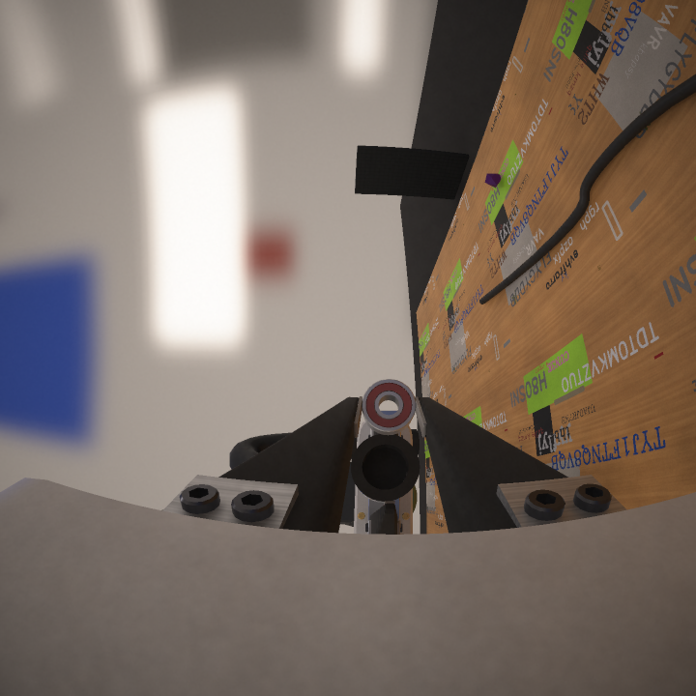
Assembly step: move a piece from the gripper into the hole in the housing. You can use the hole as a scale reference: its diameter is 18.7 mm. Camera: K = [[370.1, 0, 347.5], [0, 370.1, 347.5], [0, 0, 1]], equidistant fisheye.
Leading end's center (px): (388, 409)
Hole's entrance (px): (385, 466)
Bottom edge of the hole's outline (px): (385, 489)
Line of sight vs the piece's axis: 12°
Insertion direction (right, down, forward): [0.07, 0.42, 0.90]
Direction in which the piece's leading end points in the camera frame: [0.08, 0.37, 0.93]
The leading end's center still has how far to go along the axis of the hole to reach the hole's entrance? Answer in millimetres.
Can't tell exactly when looking along the axis: probably 13 to 29 mm. A side view would settle it.
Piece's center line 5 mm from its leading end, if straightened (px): (388, 405)
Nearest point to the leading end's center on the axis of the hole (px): (387, 458)
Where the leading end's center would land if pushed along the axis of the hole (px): (386, 425)
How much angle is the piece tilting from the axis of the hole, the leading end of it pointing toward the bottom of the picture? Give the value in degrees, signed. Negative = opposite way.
-3
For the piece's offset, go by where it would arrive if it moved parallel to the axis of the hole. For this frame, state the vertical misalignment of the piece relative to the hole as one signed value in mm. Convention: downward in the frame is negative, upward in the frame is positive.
+17.2 mm
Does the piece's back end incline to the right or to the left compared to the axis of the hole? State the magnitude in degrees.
Left, 1°
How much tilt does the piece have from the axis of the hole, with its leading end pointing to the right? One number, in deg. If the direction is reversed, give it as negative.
1
